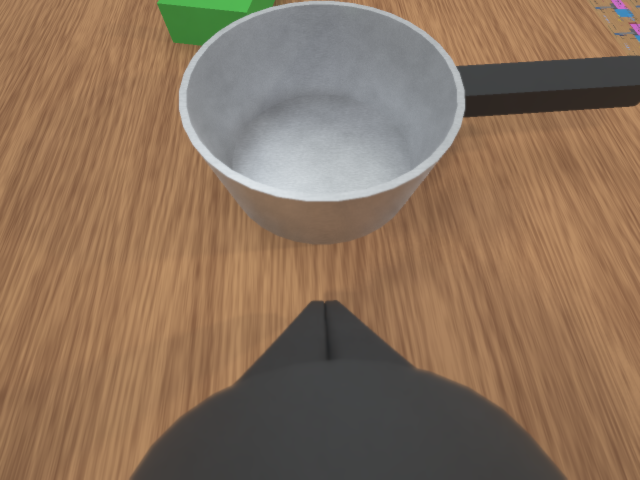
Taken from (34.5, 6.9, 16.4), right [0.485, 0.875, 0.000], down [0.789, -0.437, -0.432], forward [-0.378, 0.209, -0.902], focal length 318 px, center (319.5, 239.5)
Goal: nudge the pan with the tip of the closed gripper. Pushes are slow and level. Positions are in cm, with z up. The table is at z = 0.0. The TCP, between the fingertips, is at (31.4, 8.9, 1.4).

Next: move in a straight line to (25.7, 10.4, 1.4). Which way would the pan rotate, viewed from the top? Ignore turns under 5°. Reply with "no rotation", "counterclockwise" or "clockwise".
clockwise
